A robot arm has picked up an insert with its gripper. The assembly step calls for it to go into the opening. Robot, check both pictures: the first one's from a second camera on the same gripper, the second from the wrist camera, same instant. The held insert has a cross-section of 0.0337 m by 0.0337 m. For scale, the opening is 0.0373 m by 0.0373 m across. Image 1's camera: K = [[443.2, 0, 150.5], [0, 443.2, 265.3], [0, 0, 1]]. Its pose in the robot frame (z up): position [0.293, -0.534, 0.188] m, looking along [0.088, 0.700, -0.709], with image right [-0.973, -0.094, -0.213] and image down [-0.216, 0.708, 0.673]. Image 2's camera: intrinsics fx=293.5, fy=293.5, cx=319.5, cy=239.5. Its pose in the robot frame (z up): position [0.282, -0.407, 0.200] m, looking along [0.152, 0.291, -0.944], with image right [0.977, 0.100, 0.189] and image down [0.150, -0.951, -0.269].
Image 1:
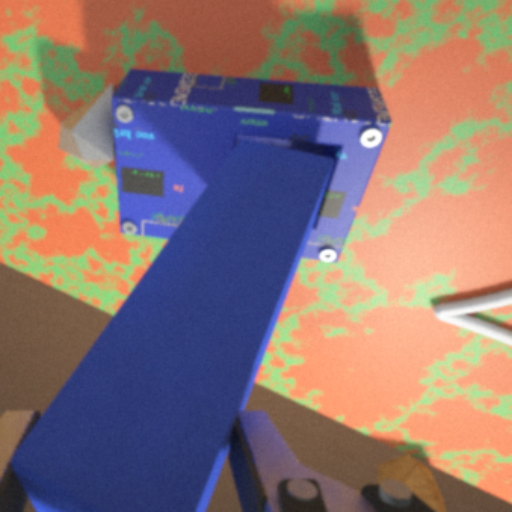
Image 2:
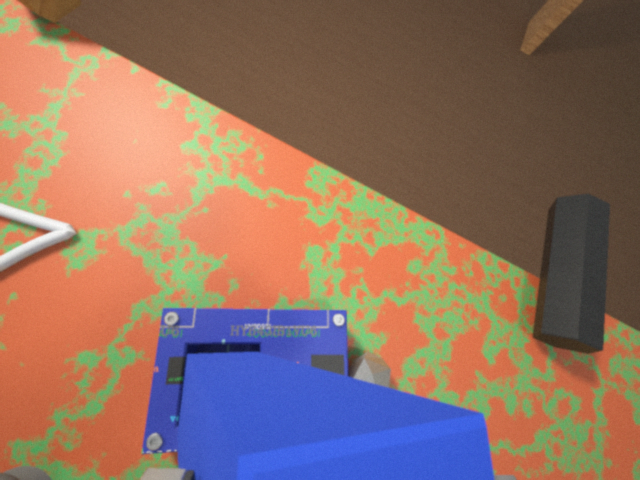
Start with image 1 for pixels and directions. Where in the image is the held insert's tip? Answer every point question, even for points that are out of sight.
x=278, y=185

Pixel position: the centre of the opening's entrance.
x=277, y=184

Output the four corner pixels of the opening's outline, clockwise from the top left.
x=236, y=136, x=340, y=146, x=314, y=227, x=225, y=216

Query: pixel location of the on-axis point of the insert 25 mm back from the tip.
x=259, y=222

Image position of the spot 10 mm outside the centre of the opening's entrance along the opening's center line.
x=277, y=198

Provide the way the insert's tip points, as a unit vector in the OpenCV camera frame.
[0.45, -0.63, 0.64]

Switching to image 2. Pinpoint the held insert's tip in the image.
x=220, y=389

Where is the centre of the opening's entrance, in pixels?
x=221, y=383

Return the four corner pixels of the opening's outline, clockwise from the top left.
x=186, y=344, x=260, y=343, x=256, y=422, x=176, y=427

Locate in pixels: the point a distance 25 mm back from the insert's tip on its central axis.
x=228, y=399

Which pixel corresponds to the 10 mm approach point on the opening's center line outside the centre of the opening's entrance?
x=218, y=387

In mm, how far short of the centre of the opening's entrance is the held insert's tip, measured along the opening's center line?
4.3 mm

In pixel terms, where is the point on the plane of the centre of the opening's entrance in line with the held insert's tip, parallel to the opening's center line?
x=221, y=387

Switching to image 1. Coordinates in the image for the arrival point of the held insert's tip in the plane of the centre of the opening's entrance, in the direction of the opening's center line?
x=278, y=179

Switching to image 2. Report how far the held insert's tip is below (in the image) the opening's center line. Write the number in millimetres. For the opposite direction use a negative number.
2.0

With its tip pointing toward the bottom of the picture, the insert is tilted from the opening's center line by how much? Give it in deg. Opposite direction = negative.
1

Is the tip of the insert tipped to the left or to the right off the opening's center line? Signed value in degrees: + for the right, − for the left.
-14

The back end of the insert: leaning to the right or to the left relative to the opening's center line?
right

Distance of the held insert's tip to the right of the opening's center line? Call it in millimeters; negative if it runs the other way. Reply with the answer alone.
0.3

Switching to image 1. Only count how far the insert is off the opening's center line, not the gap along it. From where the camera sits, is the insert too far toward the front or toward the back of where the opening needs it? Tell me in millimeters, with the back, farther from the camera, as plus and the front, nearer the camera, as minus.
-2.1 mm
